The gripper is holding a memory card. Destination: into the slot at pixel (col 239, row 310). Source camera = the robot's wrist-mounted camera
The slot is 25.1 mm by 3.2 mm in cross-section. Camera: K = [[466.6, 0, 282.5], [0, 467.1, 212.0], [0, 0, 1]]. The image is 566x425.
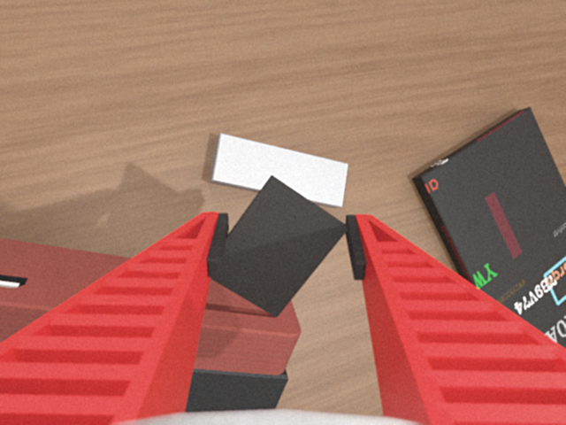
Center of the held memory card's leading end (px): (239, 294)
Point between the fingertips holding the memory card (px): (286, 221)
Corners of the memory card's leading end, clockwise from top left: (202, 270), (276, 314), (276, 318), (201, 273)
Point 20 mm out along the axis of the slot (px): (256, 260)
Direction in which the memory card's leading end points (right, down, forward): [-0.58, 0.77, 0.26]
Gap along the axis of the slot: 20.7 mm
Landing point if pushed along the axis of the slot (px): (219, 351)
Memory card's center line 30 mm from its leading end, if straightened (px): (274, 196)
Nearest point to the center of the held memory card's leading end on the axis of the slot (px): (257, 258)
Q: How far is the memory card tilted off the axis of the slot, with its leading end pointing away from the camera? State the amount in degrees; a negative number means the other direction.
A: -8
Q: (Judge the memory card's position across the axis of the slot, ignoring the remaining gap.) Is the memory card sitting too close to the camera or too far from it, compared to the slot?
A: Too close
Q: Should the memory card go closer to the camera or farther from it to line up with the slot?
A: Farther
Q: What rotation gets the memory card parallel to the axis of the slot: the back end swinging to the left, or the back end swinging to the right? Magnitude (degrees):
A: Left, 16 degrees
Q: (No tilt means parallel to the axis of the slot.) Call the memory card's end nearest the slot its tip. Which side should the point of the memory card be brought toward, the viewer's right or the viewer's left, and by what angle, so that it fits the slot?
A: The viewer's right, 16°
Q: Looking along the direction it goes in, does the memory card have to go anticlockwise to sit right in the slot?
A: Yes
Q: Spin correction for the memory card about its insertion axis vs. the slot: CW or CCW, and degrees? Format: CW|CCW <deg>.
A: CCW 13
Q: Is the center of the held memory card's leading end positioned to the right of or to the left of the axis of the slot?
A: Left
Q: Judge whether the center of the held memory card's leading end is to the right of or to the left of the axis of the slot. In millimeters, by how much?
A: Left, 1.3 mm
